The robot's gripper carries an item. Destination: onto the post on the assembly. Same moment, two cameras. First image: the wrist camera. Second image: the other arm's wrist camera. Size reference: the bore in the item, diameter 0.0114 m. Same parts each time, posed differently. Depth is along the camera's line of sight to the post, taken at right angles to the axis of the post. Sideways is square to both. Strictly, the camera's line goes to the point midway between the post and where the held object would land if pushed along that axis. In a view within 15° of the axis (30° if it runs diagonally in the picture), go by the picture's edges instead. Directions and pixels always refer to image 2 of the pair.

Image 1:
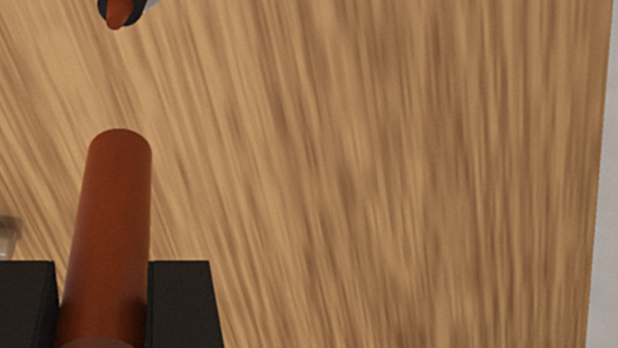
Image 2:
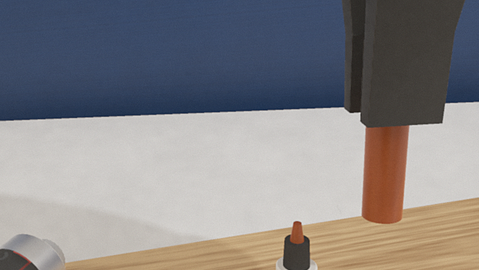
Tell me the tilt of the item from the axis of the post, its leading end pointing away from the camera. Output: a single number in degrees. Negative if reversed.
-5

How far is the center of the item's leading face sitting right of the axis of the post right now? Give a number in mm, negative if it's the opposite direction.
29

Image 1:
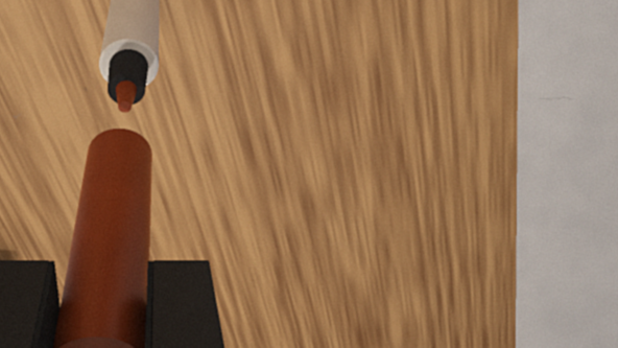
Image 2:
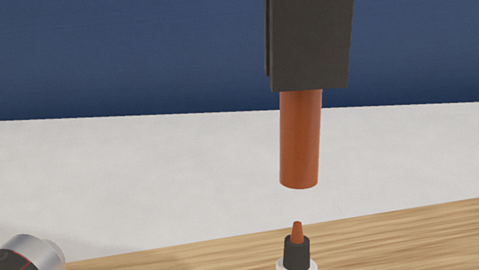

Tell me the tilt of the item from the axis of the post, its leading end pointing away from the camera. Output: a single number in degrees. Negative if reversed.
0

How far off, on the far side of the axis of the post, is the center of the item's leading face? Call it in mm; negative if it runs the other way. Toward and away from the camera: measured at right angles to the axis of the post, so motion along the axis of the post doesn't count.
0

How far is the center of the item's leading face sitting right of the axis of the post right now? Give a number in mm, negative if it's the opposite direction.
0
